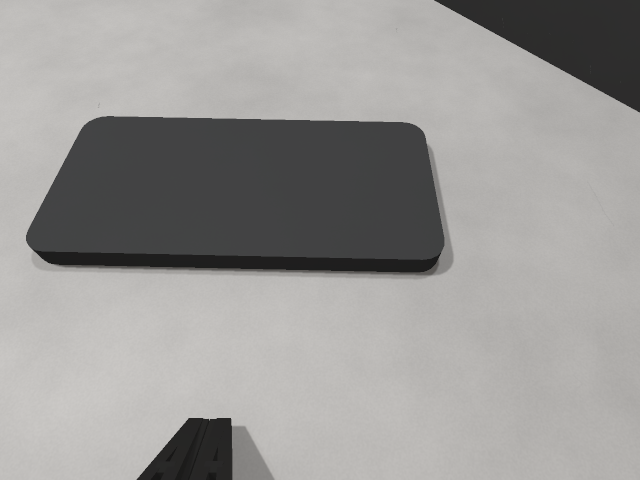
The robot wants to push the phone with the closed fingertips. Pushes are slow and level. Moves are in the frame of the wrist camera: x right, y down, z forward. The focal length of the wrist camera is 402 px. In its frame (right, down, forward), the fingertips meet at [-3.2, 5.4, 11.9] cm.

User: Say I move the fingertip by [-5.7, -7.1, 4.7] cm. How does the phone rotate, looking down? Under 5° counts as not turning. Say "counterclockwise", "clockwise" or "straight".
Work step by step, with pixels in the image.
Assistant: The push goes from [210, 423] to [104, 200].
In the image, it goes mostly up.
The center of mass is at [246, 186].
The push's line passes left of the center of mass.
Pushing up, left of the center of mass, turns it clockwise.
Answer: clockwise

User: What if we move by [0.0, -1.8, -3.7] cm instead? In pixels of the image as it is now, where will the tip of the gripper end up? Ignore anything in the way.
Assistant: [160, 417]
